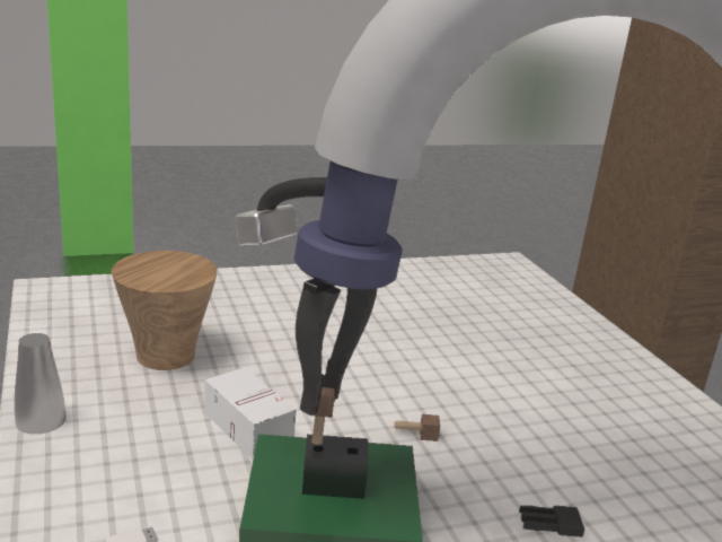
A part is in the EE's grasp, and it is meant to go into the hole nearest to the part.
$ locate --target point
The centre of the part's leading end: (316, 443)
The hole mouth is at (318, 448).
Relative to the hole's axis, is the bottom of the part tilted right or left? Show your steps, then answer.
Bottom at (316, 443)
30 mm back along its center line: (321, 406)
If it were straight, that would be at (319, 410)
The difference has a component of 1.3 px right
At about 1.32 px/mm, that's 1.3 / 1.32 = 1.0 mm
Its top leans asin(1.0 / 30) = 2° that way, so its bottom points left
=> Left
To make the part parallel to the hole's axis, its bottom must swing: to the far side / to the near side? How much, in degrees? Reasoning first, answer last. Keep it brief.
Bottom at (316, 443)
30 mm back along its center line: (321, 406)
If it were straight, that would be at (319, 410)
The difference has a component of 4.7 px to the far side
At about 0.74 px/mm, that's 4.7 / 0.74 = 6.4 mm
Its top leans asin(6.4 / 30) = 12° that way, so its bottom points to the near side
=> Far side, 12 degrees
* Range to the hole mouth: 62.5 cm
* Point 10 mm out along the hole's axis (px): (319, 437)
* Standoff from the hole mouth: 4.0 mm
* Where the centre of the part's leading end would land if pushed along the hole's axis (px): (316, 447)
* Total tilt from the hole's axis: 12 degrees
